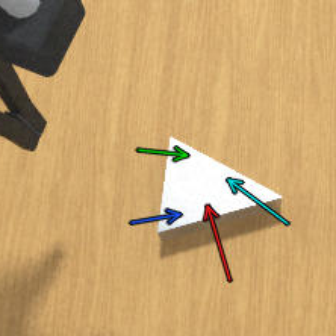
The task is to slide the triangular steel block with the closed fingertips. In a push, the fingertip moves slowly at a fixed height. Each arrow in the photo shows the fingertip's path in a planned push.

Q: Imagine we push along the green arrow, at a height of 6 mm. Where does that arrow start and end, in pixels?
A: From (138, 149) to (187, 155)

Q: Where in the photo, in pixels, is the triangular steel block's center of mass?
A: (204, 193)

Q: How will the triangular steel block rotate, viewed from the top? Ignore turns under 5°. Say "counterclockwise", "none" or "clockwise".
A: clockwise
